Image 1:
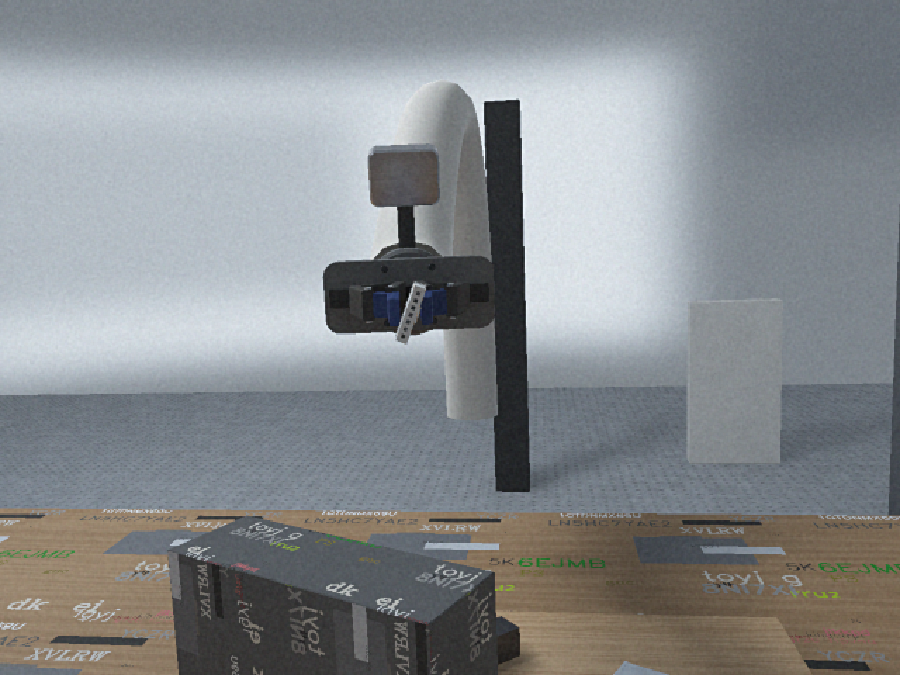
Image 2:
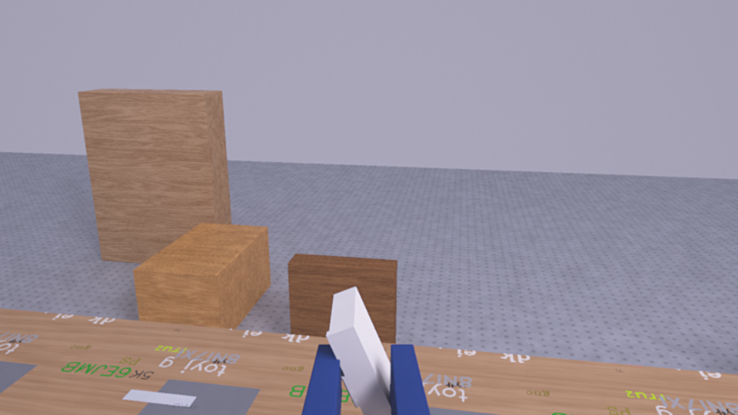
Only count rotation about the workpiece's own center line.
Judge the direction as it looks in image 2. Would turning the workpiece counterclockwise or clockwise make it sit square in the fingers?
Clockwise

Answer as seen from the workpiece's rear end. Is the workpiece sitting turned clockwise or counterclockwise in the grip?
Counterclockwise

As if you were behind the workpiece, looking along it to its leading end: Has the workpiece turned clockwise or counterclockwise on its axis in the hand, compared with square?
Counterclockwise
